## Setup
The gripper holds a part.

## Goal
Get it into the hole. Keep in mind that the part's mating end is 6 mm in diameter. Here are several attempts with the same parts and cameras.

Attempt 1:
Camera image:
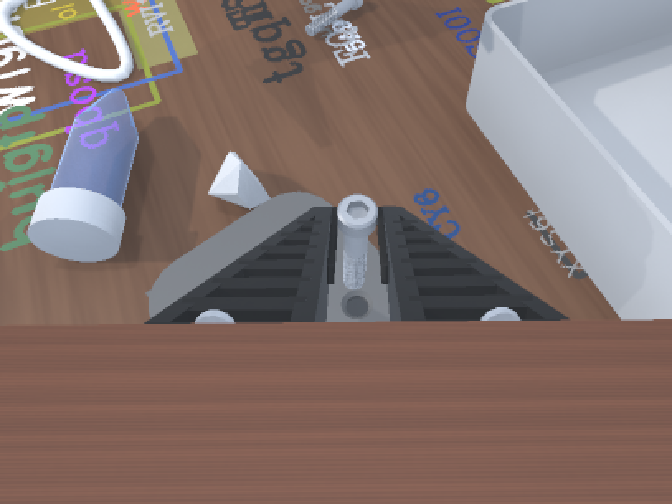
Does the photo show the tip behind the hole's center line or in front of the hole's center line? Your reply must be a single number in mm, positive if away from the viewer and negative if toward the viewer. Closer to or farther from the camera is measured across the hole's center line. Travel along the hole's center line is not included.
-1.3

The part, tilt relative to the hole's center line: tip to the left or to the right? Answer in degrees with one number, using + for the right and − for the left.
-2

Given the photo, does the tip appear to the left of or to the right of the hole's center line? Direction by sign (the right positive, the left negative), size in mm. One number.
-0.9
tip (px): [353, 280]
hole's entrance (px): [357, 304]
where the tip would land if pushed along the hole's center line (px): [354, 308]
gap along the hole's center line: 18.5 mm

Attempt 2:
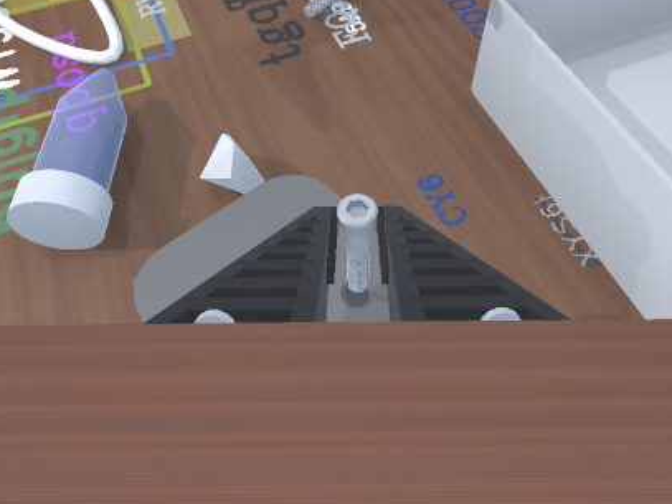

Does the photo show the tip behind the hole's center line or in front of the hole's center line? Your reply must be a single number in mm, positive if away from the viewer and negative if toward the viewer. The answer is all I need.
0.0

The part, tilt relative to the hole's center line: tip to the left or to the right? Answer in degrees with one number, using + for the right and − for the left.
0

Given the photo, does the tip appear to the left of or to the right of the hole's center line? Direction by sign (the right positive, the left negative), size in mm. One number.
0.0
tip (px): [357, 283]
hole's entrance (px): [357, 292]
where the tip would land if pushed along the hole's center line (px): [357, 292]
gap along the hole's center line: 6.0 mm

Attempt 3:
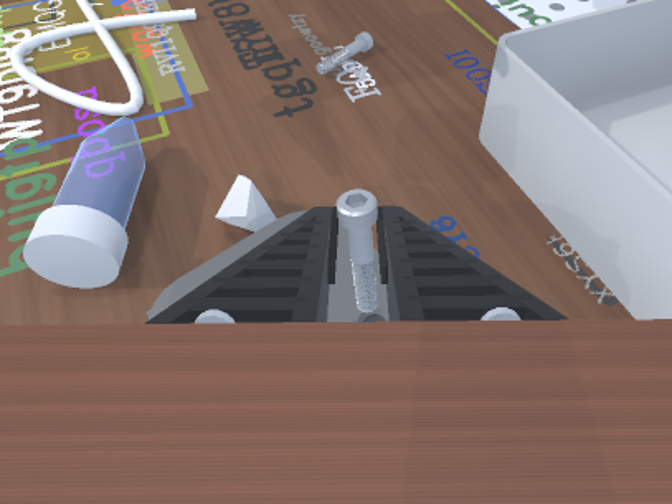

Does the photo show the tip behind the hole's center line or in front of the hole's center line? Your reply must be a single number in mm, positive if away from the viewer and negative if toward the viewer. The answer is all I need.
-0.8

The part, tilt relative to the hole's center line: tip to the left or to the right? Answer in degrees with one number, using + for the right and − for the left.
5

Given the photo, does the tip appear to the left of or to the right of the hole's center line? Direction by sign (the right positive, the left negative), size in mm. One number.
-2.3
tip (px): [367, 304]
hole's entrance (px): [375, 322]
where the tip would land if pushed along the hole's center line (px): [367, 324]
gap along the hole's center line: 10.4 mm

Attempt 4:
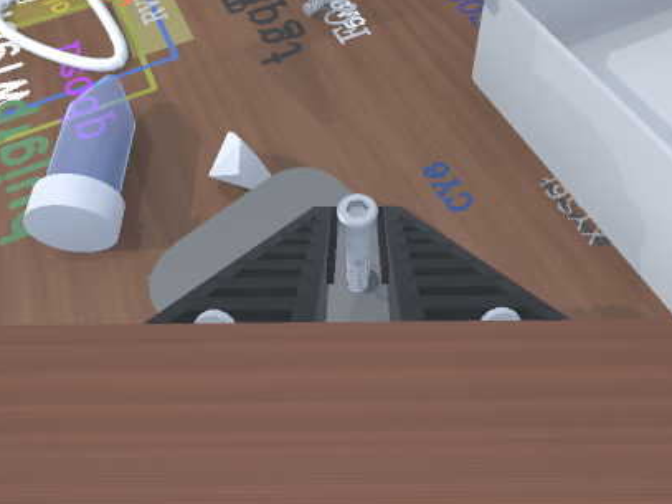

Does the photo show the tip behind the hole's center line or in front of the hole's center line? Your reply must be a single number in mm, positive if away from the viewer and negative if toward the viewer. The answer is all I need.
-4.4

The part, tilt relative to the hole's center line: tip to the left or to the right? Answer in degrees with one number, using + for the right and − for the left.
-2

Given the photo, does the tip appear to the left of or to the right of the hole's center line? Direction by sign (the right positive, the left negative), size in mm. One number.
-3.0
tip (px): [357, 283]
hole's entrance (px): [368, 278]
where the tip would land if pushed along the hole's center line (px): [358, 292]
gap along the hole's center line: 6.1 mm

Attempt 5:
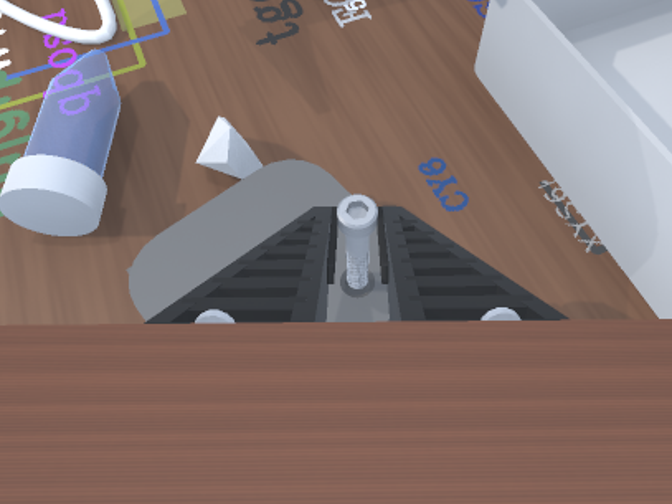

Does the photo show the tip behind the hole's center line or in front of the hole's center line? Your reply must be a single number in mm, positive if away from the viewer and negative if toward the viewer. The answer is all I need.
0.0

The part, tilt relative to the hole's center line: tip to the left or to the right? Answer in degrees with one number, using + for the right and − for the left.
0

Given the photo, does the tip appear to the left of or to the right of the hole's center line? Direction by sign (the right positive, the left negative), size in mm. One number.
0.0
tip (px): [357, 280]
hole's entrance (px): [357, 281]
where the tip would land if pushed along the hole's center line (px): [357, 281]
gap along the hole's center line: 1.0 mm

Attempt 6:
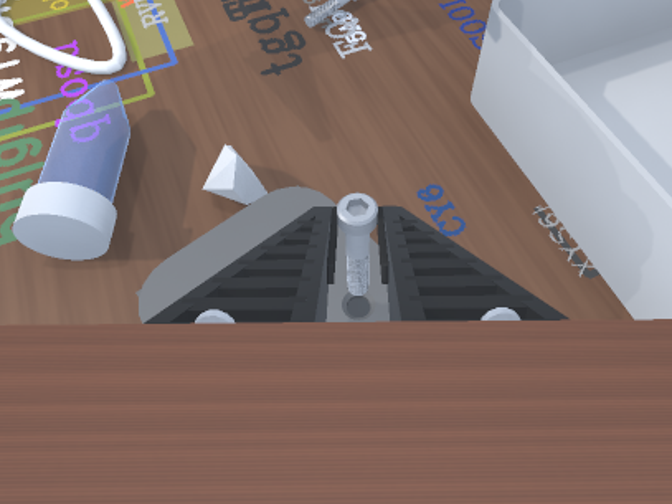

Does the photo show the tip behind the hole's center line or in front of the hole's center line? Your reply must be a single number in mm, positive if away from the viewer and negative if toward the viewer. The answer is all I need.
0.4

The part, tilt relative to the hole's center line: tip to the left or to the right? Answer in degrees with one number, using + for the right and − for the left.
0

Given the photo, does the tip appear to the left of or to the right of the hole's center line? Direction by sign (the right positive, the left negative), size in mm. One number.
-0.2
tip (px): [357, 287]
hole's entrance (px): [358, 304]
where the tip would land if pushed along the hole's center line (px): [358, 303]
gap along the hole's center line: 10.5 mm

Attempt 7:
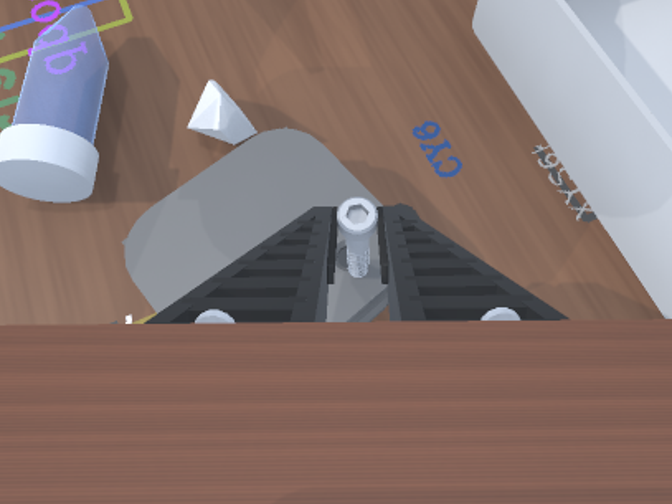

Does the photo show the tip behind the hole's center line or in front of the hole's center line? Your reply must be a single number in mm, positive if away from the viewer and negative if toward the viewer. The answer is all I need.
-4.2

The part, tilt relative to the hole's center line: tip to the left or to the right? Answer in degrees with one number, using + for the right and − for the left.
0

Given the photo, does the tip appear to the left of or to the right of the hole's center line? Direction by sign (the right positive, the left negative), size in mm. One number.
2.4
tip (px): [358, 268]
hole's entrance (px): [349, 255]
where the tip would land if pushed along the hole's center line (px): [358, 268]
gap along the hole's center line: 0.2 mm

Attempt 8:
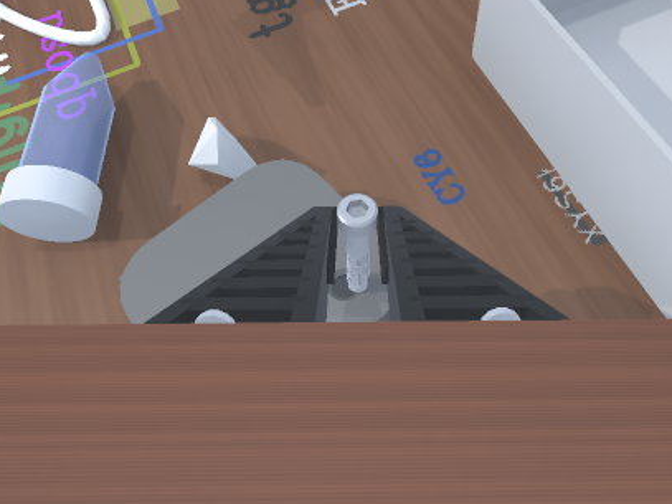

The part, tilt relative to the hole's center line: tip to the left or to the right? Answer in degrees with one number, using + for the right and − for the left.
-4

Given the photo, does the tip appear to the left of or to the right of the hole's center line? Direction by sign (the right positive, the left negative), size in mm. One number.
3.7
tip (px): [357, 283]
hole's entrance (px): [344, 284]
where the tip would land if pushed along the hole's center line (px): [357, 283]
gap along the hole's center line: 0.4 mm
